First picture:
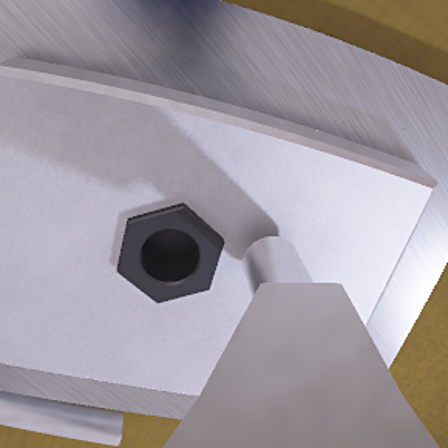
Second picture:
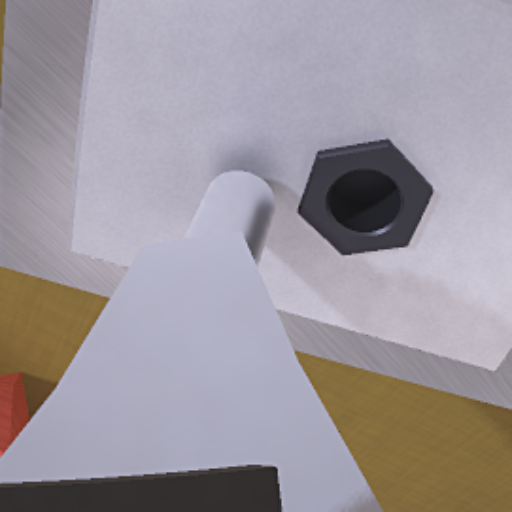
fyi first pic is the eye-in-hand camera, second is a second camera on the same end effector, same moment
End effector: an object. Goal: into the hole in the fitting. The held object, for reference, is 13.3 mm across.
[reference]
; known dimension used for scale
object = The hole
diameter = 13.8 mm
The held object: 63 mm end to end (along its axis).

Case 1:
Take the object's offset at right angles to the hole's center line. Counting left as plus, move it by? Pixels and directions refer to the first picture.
22.9 mm

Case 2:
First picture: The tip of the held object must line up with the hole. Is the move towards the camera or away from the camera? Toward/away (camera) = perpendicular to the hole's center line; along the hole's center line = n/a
towards

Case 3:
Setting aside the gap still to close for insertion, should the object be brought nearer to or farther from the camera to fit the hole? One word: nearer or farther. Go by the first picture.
nearer
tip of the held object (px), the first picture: [270, 261]
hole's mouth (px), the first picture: [169, 257]
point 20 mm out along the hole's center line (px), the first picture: [168, 306]
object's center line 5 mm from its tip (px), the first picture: [275, 272]
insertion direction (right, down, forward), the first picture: [-0.19, -0.59, 0.78]
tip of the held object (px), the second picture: [240, 201]
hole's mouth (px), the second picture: [364, 203]
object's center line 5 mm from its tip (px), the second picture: [235, 216]
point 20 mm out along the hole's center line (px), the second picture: [365, 268]
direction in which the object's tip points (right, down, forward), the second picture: [0.25, -0.64, 0.73]
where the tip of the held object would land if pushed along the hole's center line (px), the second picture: [242, 194]
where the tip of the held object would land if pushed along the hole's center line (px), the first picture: [268, 256]
